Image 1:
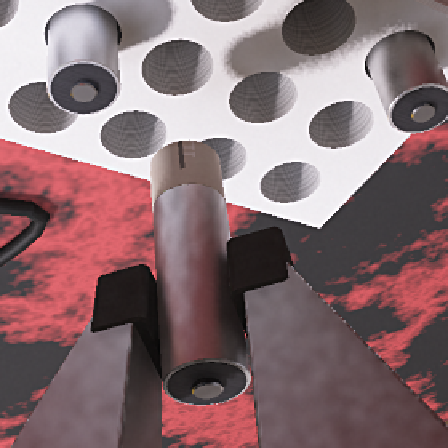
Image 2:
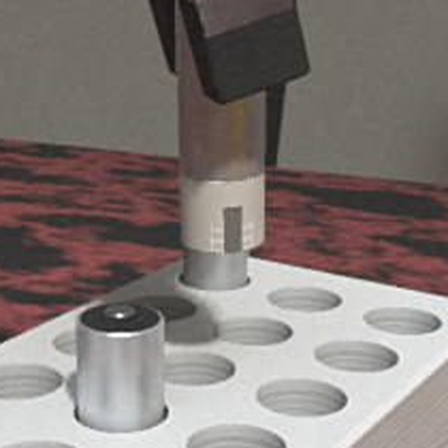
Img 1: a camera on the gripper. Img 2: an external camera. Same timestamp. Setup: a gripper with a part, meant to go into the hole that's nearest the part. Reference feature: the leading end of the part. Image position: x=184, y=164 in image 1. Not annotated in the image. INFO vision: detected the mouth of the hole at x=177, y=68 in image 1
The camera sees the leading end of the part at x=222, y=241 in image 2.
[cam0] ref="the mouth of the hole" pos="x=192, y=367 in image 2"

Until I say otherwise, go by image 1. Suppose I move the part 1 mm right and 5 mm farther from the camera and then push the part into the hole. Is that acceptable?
No. That move goes the wrong way. Swing the part's rear end 2 deg farther from the camera, pivoting on its tip. Move the part 1 mm right and 5 mm closer to the camera. Then slide it straight in.
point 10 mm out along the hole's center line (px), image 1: x=181, y=99
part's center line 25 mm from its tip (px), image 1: x=194, y=261
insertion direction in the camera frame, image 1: [-0.09, -0.73, 0.68]
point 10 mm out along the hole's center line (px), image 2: x=193, y=316
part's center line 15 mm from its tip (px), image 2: x=221, y=153
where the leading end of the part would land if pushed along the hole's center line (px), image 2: x=218, y=370
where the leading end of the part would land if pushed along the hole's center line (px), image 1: x=174, y=85
